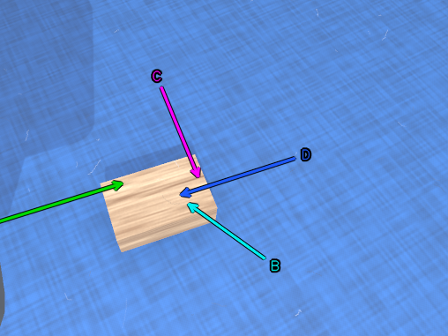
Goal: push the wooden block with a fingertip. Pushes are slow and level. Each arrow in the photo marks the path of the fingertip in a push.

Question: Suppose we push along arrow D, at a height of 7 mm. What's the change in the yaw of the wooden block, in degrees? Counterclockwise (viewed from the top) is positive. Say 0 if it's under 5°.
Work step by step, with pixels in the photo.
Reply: The push goes from (294, 158) to (181, 194).
In the photo, it goes mostly left.
The center of mass is at (158, 202).
The push's line passes through the center of mass.
Pushing left, through the center of mass, slides it with almost no turn.
Answer: 0
